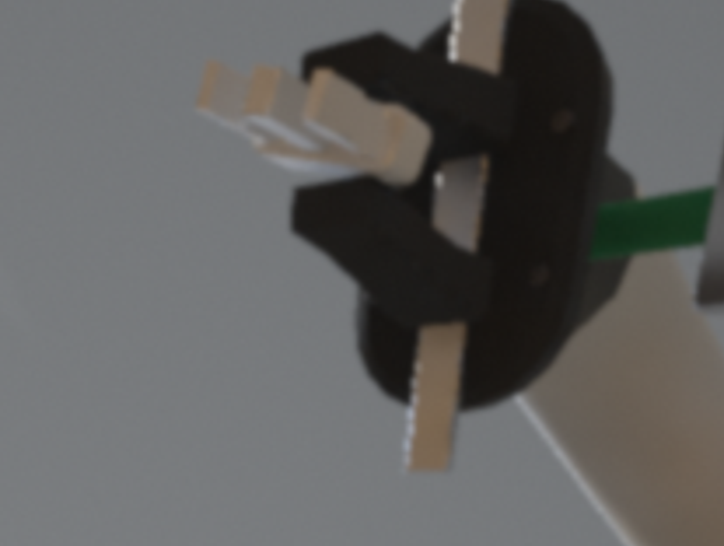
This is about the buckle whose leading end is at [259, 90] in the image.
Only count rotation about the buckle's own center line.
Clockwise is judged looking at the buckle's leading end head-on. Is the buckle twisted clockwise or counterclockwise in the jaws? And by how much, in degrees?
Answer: clockwise, 15.8 degrees
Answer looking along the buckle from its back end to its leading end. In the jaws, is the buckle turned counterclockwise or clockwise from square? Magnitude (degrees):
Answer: counterclockwise, 15.8 degrees
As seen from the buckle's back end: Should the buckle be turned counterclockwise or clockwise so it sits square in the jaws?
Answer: clockwise
